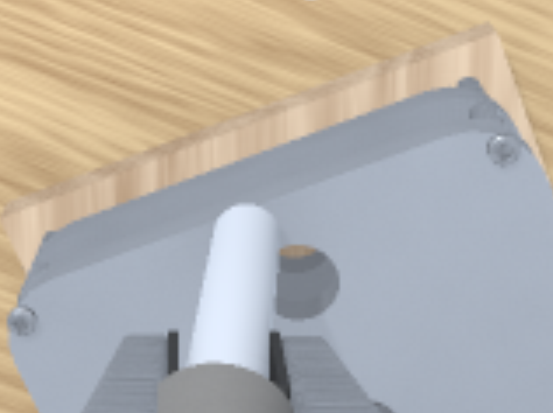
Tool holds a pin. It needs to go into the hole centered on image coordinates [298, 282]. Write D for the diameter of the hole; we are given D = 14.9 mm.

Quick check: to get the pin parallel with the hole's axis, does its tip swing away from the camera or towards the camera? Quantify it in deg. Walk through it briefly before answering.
Tip at [247, 230]
50 mm back along its center line: [224, 394]
If it were straight, that would be at [243, 386]
The difference has a component of 8.2 px away from the camera
At about 6.52 px/mm, that's 8.2 / 6.52 = 1.3 mm
Its rear end leans asin(1.3 / 50) = 1° that way, so its tip points towards the camera
=> Away, 1 deg
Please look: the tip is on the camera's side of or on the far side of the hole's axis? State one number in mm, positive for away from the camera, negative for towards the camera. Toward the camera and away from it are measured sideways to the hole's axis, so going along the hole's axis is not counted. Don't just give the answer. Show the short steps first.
Tip at [247, 230], hole at [298, 282]
Gap along the axis ≈ 1.9 mm
Pushed straight in, it lands at [247, 226]
Its miss has a component of 57.4 px towards the camera
Scale that way ≈ 5.09 px/mm
Offset = 57.4 / 5.09 = 11.3 mm
=> -11.3
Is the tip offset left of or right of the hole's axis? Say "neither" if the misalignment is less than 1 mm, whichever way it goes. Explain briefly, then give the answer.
Tip at [247, 230], hole at [298, 282]
Gap along the axis ≈ 1.9 mm
Pushed straight in, it lands at [247, 226]
Its miss has a component of 48.9 px left
Scale that way ≈ 5.6 px/mm
Offset = 48.9 / 5.6 = 8.7 mm
=> Left
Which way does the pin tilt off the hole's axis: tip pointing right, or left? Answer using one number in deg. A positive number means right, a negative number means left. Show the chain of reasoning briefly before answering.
Tip at [247, 230]
50 mm back along its center line: [224, 394]
If it were straight, that would be at [243, 386]
The difference has a component of 19.2 px left
At about 7.43 px/mm, that's 19.2 / 7.43 = 2.6 mm
Its rear end leans asin(2.6 / 50) = 3° that way, so its tip points right
=> 3
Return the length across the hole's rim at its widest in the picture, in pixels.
83 px
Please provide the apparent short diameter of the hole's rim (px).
74 px
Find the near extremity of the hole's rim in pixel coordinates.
[297, 245]
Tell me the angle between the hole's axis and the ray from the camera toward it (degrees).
27 deg
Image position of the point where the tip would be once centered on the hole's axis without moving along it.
[298, 287]
